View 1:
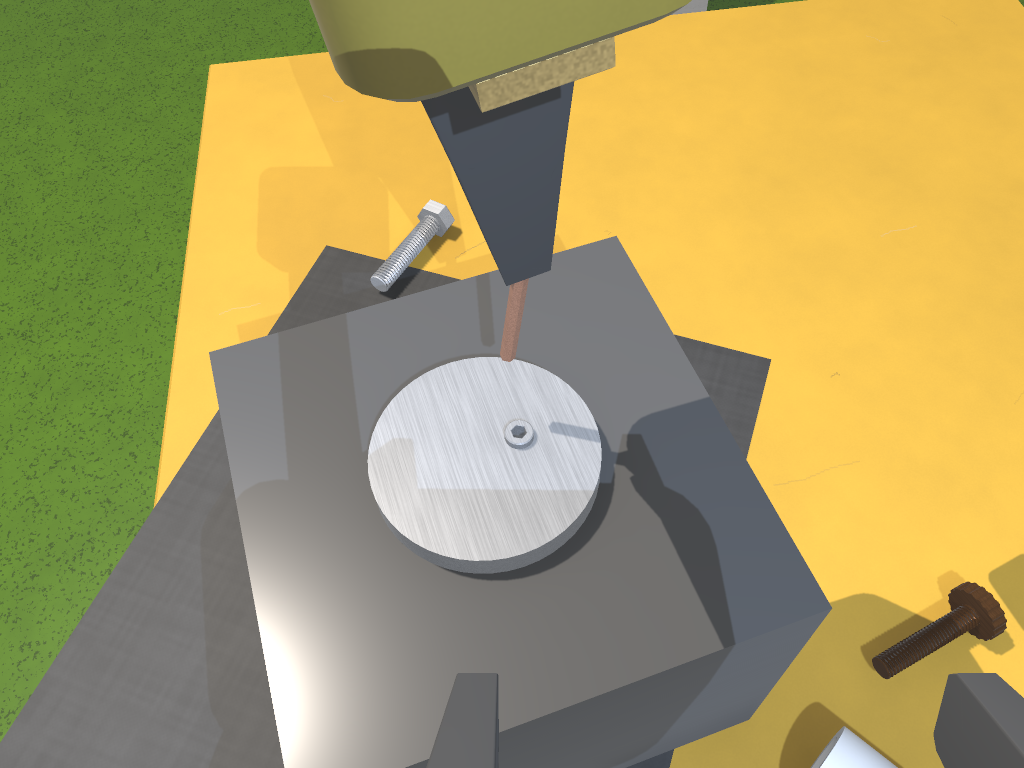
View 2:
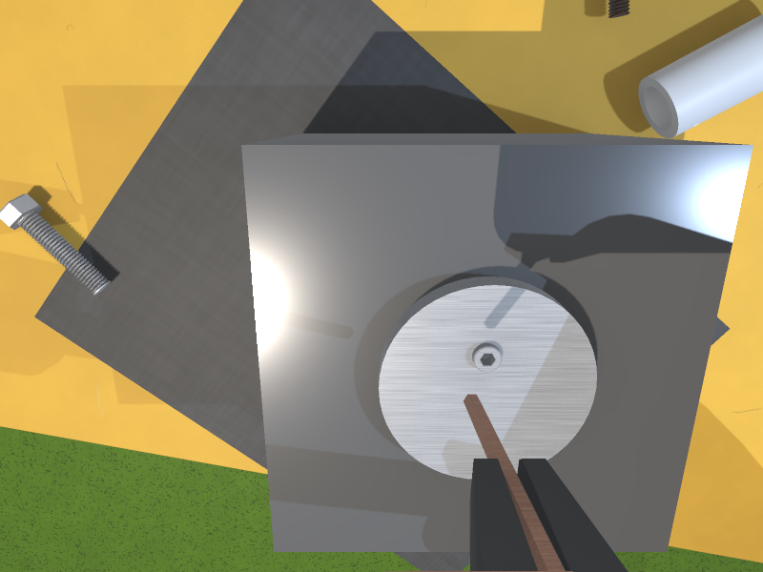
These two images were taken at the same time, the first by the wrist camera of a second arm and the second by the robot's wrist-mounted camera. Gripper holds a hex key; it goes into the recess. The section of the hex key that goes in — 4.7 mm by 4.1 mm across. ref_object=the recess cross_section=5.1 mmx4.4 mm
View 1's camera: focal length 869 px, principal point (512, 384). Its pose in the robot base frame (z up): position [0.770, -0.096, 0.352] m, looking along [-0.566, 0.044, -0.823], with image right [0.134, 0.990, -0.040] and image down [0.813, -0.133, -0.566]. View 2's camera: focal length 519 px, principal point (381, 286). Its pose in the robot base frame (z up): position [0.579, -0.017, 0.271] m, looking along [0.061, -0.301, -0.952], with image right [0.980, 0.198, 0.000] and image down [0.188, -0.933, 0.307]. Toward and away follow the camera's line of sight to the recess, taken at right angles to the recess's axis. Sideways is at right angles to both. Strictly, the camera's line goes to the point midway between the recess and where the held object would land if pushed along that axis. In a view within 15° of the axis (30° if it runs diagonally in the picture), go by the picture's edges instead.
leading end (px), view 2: (471, 400)
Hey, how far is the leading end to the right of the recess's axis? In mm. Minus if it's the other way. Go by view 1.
-2
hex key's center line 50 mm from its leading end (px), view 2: (519, 504)
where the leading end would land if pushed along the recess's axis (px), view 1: (511, 406)
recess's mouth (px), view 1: (519, 431)
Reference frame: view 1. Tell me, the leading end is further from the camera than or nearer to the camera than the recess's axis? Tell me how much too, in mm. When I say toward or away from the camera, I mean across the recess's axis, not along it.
further, 10 mm
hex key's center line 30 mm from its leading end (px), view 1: (518, 286)
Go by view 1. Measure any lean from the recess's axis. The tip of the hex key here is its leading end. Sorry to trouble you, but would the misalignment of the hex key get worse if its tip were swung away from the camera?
No
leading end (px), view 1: (507, 356)
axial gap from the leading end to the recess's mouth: 27 mm
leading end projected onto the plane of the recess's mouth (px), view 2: (457, 357)
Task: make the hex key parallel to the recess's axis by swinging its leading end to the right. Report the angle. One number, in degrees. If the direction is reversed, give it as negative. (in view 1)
8
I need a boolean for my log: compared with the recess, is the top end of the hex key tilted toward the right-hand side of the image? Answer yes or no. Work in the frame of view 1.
yes
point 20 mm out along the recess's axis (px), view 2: (501, 390)
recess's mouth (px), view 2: (487, 359)
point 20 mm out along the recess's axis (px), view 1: (516, 396)
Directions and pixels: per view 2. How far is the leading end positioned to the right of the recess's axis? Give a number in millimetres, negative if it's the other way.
-9
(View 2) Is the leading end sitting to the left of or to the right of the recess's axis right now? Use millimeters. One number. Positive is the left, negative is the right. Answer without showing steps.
9
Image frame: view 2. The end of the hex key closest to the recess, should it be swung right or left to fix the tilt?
It should be swung right.
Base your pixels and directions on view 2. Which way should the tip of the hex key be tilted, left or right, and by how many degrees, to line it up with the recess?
Right, 3 degrees
